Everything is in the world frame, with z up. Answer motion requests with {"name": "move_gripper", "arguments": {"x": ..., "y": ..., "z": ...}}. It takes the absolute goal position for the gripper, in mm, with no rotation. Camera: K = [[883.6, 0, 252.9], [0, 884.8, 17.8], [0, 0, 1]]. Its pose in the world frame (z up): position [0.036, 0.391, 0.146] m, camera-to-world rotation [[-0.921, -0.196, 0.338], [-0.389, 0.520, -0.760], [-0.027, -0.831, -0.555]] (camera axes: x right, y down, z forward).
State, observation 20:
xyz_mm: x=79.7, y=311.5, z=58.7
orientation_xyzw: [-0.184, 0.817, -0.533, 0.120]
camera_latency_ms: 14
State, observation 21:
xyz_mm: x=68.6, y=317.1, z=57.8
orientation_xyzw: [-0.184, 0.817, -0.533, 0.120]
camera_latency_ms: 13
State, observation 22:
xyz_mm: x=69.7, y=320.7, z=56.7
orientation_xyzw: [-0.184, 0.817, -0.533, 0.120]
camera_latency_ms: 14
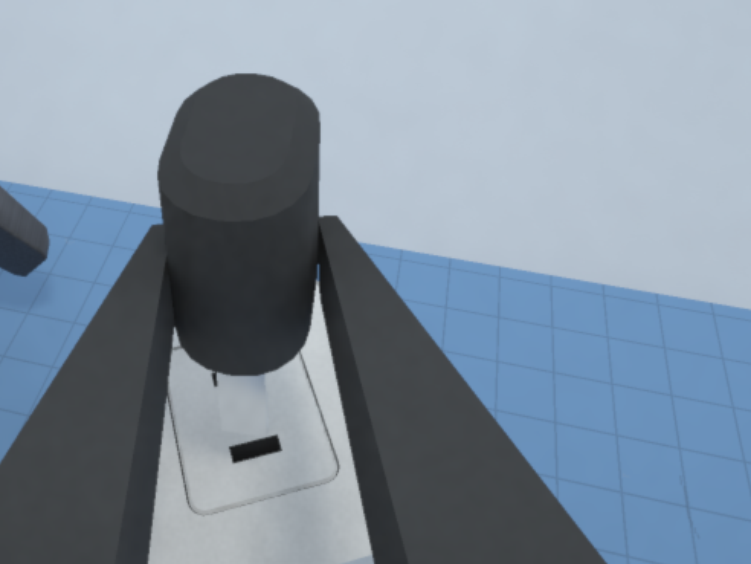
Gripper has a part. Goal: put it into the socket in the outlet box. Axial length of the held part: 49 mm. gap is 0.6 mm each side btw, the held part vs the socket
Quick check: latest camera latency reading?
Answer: 14 ms
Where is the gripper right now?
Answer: x=69.7, y=320.7, z=56.7
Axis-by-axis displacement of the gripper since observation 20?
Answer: x=-10.0, y=9.2, z=-2.0
